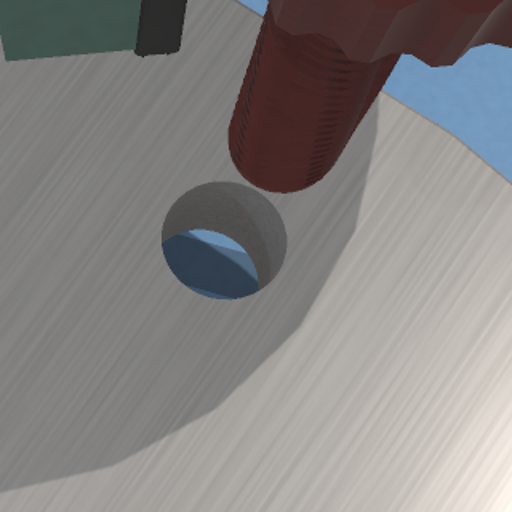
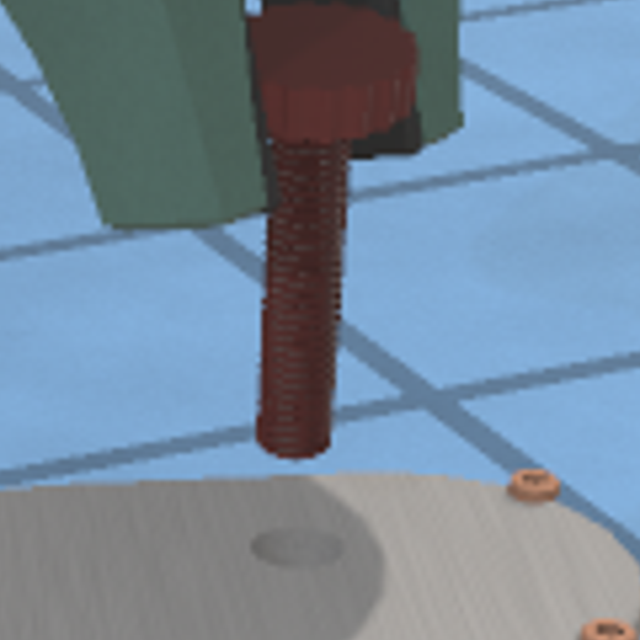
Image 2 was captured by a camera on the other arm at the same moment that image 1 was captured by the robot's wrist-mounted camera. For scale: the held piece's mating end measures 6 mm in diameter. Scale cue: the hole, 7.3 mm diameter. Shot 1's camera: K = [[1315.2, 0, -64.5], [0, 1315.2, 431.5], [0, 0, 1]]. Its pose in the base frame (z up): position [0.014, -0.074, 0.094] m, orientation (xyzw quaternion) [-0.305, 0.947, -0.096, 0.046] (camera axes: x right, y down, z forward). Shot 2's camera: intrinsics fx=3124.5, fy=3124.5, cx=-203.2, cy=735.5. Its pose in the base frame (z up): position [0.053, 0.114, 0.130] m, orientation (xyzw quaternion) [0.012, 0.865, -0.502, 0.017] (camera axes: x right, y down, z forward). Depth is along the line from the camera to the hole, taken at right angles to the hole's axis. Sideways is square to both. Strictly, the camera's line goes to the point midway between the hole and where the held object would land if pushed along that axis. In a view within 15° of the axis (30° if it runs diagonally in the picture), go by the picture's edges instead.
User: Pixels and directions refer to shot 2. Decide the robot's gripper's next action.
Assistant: Tilt the held piece's top 8 deg away from the viewer, pivoting on its tip. Shift the held piece 1 mm to the right and 3 mm toward the viewer. Then slide it straight in.
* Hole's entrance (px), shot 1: (224, 239)
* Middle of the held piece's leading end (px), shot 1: (282, 141)
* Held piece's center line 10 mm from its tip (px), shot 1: (314, 72)
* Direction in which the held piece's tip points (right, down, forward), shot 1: [0.12, 0.10, 0.99]
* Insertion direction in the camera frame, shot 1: [0.03, 0.21, 0.98]
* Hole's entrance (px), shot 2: (297, 547)
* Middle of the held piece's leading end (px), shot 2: (293, 441)
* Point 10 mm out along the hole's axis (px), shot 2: (302, 430)
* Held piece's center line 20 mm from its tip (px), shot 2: (307, 211)
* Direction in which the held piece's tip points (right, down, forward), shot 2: [0.05, 0.79, 0.61]
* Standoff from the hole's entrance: 8 mm
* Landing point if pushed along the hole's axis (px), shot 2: (290, 529)
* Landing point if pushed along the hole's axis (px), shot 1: (253, 196)
